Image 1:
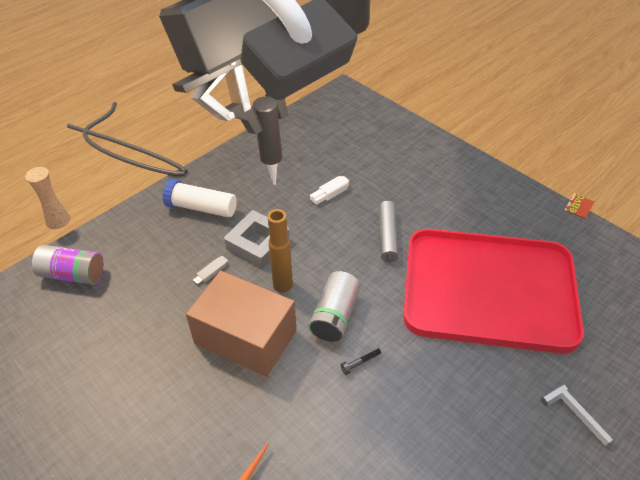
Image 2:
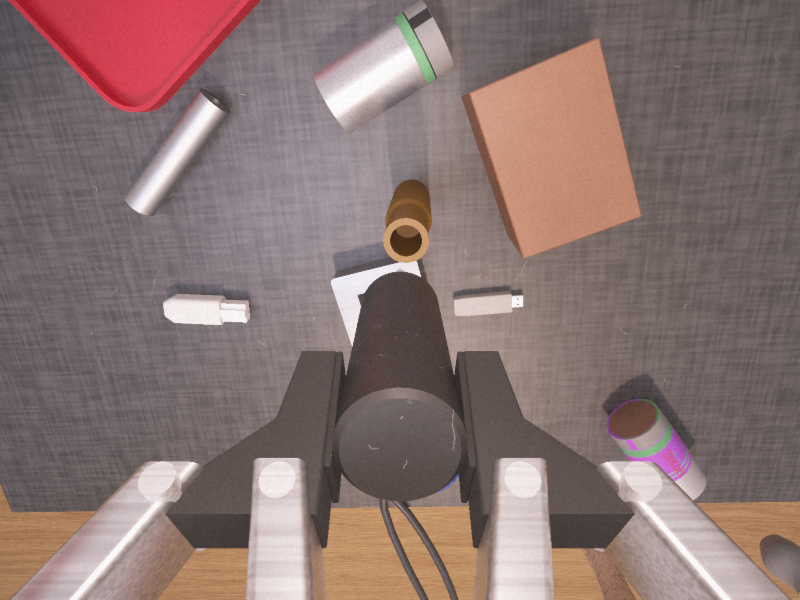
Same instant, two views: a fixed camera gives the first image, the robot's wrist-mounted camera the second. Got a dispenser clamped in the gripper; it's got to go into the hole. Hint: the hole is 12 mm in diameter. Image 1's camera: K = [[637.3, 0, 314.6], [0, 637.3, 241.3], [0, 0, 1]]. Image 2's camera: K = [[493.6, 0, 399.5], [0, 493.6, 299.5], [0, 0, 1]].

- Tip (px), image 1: (274, 184)
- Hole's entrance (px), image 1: (276, 215)
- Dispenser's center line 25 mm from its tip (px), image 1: (271, 162)
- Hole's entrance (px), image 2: (406, 240)
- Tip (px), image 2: (400, 271)
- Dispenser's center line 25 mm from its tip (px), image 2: (400, 299)
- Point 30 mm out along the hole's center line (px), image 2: (403, 263)
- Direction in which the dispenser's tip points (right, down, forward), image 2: [0.00, -0.34, 0.94]
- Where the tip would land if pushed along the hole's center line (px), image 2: (404, 240)
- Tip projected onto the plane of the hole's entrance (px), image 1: (277, 215)

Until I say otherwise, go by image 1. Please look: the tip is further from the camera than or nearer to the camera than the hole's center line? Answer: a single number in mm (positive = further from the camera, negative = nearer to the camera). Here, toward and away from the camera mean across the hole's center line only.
0

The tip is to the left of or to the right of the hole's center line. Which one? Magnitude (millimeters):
1 mm right

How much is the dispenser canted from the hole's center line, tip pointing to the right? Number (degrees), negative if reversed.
+1

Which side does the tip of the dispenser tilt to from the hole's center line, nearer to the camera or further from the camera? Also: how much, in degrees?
2° further

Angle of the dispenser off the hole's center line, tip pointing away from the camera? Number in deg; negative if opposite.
+2

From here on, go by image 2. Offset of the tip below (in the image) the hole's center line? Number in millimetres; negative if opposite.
0
